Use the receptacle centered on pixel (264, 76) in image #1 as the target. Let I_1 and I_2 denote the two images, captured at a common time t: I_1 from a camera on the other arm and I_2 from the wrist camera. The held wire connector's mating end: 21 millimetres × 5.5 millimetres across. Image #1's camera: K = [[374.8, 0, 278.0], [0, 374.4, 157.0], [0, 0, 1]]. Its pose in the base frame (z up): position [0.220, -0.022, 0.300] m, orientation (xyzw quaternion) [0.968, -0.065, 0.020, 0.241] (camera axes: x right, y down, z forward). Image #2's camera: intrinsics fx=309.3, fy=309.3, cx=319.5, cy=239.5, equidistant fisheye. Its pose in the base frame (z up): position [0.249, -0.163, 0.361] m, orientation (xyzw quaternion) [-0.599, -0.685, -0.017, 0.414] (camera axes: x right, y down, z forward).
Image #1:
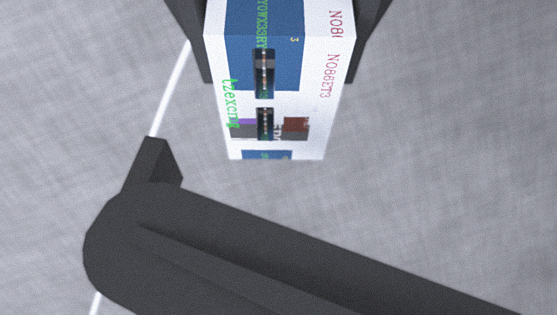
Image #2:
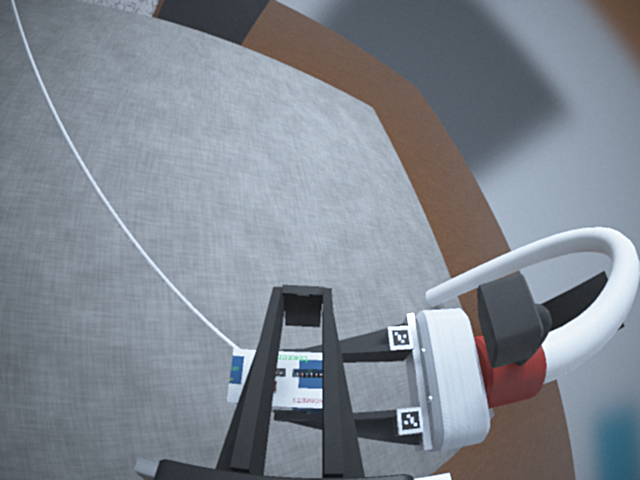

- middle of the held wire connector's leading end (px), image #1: (166, 158)
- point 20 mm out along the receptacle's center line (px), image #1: (262, 139)
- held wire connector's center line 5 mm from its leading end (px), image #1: (159, 175)
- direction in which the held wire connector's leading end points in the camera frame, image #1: [0.20, -0.86, 0.47]
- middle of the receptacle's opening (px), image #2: (309, 373)
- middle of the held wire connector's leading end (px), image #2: (302, 323)
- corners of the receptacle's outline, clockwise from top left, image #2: (292, 368), (326, 369), (326, 378), (291, 377)
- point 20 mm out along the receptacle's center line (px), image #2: (308, 364)
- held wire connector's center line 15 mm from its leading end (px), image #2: (303, 307)
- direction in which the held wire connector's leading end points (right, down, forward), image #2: [-0.04, 0.79, 0.61]
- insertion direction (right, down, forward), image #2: [-0.02, 0.65, 0.76]
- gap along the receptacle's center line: 2.3 cm
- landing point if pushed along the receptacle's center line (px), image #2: (304, 338)
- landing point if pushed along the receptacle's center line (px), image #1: (177, 84)

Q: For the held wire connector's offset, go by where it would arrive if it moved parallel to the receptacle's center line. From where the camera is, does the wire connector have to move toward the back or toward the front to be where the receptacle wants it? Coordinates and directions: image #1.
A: front

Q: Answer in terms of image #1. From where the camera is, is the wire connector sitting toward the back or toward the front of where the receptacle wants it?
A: back

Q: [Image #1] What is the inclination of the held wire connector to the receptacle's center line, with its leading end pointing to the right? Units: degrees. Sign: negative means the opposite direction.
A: +12

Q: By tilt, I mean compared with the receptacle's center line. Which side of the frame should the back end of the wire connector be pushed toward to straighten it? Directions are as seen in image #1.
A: Right

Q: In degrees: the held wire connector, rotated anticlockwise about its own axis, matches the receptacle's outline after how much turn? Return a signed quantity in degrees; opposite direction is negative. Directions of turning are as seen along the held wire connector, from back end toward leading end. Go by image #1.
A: +1

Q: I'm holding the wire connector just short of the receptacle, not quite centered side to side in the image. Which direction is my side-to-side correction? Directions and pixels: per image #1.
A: Rightward.

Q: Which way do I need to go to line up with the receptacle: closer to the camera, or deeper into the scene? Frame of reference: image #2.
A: Closer to the camera.

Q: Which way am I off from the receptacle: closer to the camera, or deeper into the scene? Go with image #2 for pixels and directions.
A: Deeper into the scene.
